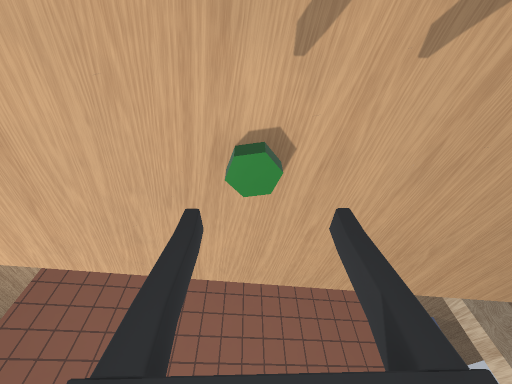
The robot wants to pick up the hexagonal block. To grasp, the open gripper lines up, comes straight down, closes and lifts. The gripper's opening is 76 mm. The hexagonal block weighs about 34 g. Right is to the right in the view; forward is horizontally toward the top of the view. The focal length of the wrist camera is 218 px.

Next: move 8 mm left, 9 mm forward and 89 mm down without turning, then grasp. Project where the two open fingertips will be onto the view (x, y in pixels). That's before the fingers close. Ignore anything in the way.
[207, 136] and [295, 136]

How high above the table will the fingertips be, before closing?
7 mm

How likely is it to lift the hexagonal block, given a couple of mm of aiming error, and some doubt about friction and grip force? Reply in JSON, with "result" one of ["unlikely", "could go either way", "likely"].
{"result": "unlikely"}

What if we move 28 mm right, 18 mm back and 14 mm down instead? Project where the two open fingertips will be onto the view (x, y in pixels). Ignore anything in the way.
[250, 221] and [360, 221]

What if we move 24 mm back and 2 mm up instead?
[207, 248] and [324, 247]

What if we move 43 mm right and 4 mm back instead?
[276, 223] and [402, 222]

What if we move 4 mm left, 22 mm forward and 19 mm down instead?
[194, 169] and [324, 169]
